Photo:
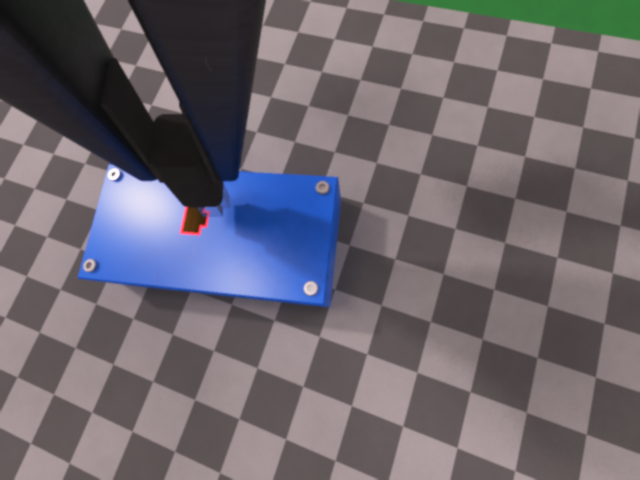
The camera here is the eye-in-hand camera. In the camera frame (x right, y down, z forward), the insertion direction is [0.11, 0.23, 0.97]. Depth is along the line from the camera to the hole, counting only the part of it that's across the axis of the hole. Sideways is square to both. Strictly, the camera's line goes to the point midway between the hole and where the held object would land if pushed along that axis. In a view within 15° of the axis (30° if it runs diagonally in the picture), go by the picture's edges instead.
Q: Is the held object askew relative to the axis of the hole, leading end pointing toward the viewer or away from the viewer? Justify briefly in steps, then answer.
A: Leading end at x=214, y=202
30 mm back along its center line: x=188, y=159
If it were straight, that would be at x=168, y=165
The difference has a component of 10.4 px toward the viewer
At about 3.1 px/mm, that's 10.4 / 3.1 = 3.4 mm
Its tail end leans asin(3.4 / 30) = 7° that way, so its leading end points away from the viewer
=> away
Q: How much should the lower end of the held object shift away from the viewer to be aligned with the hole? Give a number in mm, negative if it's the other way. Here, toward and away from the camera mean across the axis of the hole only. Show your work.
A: Leading end at x=214, y=202, hole at x=193, y=218
Gap along the axis ≈ 9.2 mm
Pushed straight in, it lands at x=224, y=210
Its miss has a component of 20.1 px toward the viewer
Scale that way ≈ 2.27 px/mm
Offset = 20.1 / 2.27 = 8.9 mm
=> +8.9
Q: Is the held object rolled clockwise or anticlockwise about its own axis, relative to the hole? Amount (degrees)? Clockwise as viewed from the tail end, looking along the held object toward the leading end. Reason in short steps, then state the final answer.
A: Across its leading end, its midline runs from x=202, y=202 to x=226, y=202
Matched to the hole, that would run from x=202, y=201 to x=226, y=204
So it's rolled about 9° anticlockwise
=> 9 degrees anticlockwise
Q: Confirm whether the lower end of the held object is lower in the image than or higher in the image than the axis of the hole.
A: higher
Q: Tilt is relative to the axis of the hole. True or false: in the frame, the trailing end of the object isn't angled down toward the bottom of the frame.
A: True
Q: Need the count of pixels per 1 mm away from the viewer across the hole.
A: 2.2
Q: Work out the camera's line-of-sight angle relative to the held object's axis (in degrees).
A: 27
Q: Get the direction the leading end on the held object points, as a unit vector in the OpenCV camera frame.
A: [-0.07, 0.29, 0.95]
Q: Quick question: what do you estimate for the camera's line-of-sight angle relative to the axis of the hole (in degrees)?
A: 32
